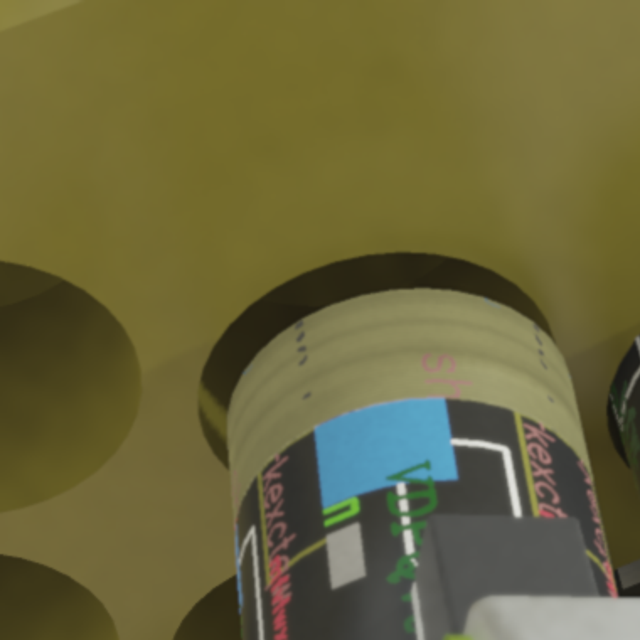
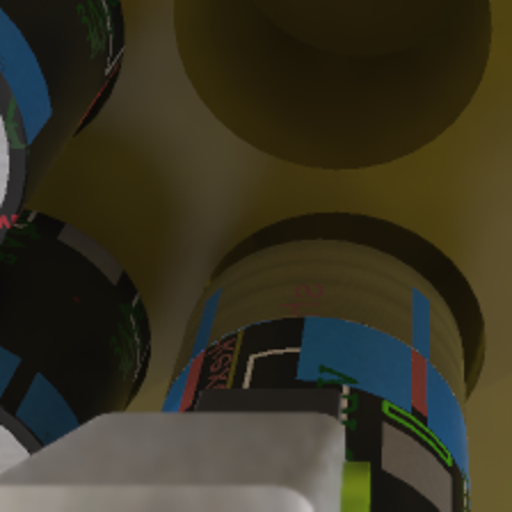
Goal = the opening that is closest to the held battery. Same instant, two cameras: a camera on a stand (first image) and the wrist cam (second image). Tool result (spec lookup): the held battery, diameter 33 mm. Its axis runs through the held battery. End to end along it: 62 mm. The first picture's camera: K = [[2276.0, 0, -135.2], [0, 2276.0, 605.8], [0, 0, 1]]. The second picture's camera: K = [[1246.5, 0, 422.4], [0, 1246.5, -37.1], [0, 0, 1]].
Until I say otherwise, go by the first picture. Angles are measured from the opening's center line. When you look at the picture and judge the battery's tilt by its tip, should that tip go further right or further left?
The tip should go further left.
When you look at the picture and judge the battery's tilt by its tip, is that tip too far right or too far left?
The tip is too far right.
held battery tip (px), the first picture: (397, 414)
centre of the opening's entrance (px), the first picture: (375, 389)
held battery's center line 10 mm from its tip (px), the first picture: (407, 488)
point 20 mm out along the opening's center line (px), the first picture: (404, 537)
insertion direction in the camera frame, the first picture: [0.01, -0.75, 0.66]
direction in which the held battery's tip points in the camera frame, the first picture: [0.05, -0.75, 0.66]
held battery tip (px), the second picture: (323, 359)
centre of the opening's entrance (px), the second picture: (340, 339)
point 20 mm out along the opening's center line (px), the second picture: (320, 456)
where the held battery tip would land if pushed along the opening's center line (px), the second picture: (326, 339)
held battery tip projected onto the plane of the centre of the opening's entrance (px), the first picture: (391, 388)
